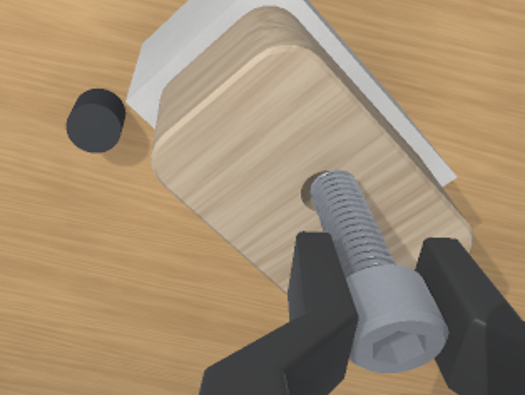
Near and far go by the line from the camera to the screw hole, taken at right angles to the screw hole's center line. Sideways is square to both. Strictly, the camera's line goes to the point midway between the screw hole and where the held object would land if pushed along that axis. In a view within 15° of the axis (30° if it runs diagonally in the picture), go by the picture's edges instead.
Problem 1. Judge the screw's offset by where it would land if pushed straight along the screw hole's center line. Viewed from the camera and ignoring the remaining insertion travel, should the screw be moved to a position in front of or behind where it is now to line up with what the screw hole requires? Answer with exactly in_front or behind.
behind
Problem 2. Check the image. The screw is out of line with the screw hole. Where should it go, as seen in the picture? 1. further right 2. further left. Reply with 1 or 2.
2
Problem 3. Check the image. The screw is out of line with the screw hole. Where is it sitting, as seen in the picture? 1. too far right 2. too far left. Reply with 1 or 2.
1
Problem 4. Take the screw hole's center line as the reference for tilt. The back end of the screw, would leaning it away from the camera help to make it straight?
No
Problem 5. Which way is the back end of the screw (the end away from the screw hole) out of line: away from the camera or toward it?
Away from the camera
